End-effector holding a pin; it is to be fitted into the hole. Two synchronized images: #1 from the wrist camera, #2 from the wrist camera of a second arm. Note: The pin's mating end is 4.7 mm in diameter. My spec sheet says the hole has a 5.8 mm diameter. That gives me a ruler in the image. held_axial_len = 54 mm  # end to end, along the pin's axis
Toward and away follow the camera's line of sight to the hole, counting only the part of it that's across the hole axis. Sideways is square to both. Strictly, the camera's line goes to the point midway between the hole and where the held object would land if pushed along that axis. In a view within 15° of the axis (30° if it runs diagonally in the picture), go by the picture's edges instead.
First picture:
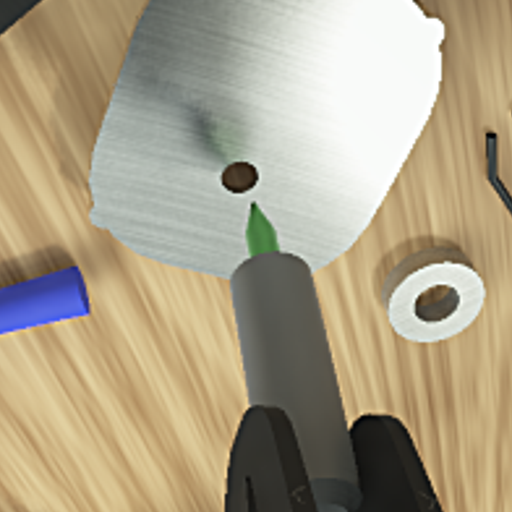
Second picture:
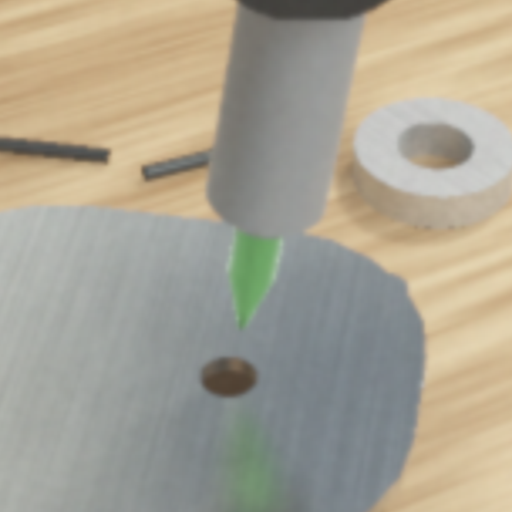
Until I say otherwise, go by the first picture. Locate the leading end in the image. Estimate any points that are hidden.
(253, 203)
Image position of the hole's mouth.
(239, 177)
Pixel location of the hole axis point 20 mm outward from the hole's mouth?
(264, 255)
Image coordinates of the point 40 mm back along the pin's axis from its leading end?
(298, 421)
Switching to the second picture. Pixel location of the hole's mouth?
(228, 376)
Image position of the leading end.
(241, 326)
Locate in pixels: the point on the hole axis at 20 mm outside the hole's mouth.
(231, 217)
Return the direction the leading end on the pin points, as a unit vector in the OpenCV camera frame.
[-0.17, 0.84, 0.52]
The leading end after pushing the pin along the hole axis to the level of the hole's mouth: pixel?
(240, 366)
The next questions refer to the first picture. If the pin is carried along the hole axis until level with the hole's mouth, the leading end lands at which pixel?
(247, 184)
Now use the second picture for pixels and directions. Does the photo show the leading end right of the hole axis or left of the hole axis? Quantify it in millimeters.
right, 1.1 mm
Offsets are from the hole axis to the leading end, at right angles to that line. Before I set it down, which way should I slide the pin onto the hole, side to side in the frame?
Left
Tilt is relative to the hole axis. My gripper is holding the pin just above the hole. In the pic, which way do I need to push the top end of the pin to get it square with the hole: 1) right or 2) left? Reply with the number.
2
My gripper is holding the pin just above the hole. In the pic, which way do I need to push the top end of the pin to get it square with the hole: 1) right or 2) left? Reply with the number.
2
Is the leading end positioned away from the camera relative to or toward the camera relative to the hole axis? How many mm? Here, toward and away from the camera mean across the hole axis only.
away, 1.4 mm
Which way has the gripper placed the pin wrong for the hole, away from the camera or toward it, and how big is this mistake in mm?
Away from the camera, 1.4 mm.
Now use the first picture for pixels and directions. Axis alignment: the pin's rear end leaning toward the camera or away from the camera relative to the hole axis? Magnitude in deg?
away, 6°
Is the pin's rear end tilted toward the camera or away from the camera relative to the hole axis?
away
